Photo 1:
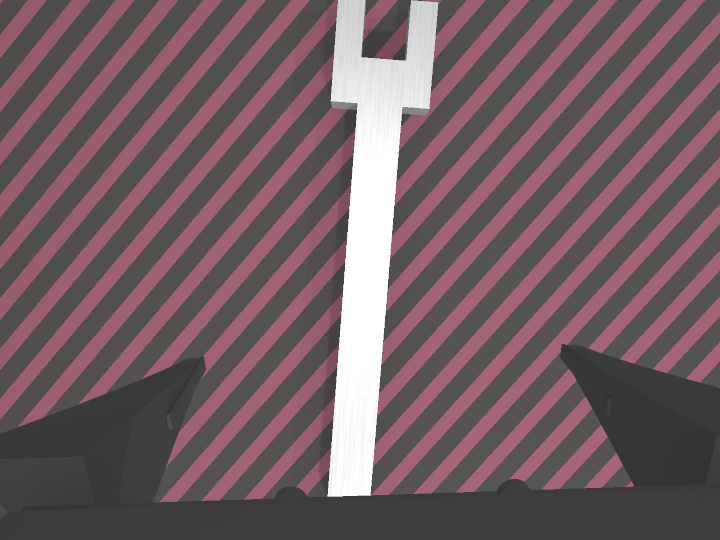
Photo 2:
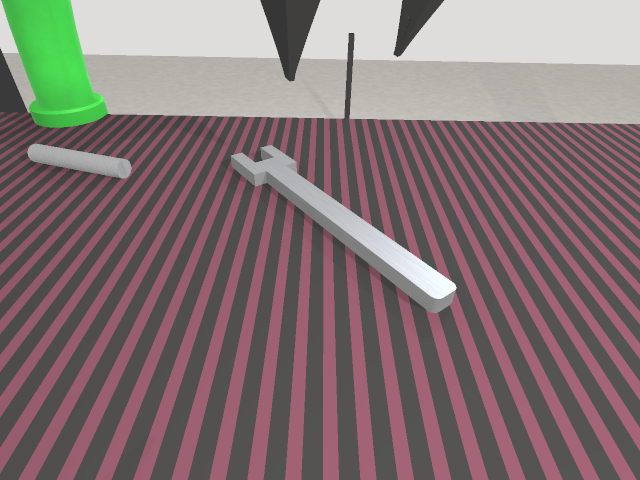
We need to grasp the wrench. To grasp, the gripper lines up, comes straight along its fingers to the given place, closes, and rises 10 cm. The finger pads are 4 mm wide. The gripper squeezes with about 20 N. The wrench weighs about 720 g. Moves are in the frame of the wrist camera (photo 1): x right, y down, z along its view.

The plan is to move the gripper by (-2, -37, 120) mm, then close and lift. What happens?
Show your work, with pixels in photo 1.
Open fingertips: (274, 249) and (463, 242)
Their height above the table: 8 mm
Way in: clear.
The fingers overlap it by 7 mm from their tips.
Width at the pads: 22 mm
Once gripped, the pads press on it about 5° from head-on.
Weight: about 720 g
Center of mass: (368, 245)
The pads can hold that.
Answer: It's held firmly, and lifts cleanly.
